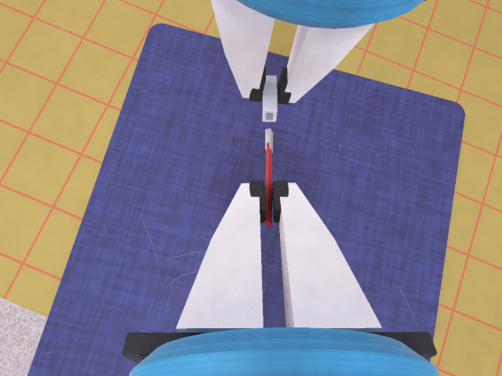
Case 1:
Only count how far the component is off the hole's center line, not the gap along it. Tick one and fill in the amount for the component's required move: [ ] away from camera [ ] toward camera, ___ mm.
Toward camera, 2.7 mm
